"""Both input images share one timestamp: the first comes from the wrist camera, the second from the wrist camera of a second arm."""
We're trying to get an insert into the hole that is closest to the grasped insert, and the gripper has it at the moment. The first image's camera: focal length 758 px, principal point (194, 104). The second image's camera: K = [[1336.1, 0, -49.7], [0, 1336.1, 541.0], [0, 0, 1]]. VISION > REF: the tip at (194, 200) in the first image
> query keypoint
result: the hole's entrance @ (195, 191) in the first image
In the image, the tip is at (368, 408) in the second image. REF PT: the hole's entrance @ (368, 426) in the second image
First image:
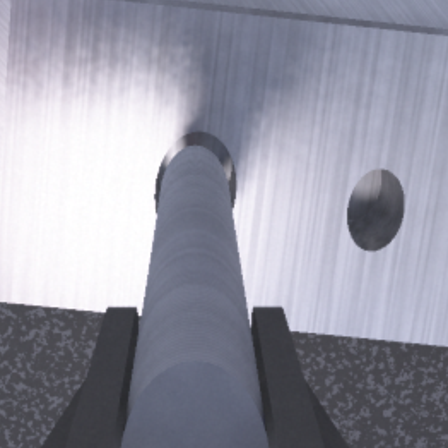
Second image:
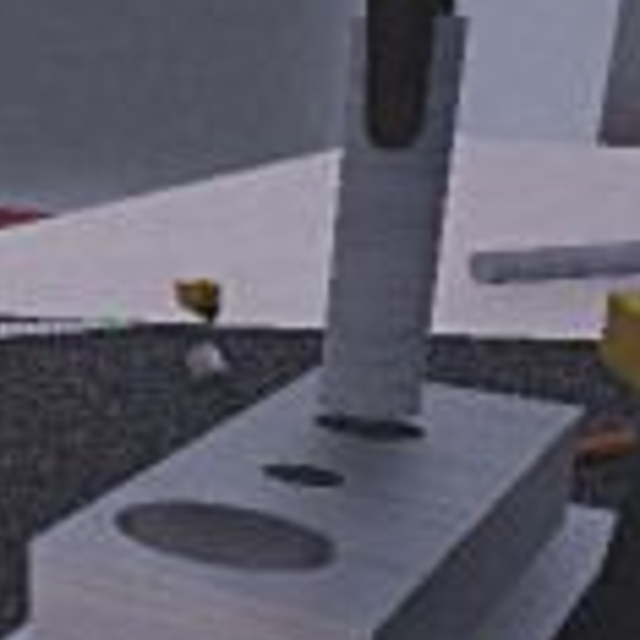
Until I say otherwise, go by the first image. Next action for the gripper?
Turn the insert 6.1 degrees clockwise, as seen from its tail end. Then guide it straight in.
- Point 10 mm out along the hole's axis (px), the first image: (195, 208)
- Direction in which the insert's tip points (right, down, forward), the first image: [0.00, -0.18, 0.98]
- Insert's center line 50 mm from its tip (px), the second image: (395, 159)
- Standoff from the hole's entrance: 3.8 mm
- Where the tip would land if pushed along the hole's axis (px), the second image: (366, 425)
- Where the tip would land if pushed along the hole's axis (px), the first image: (194, 194)
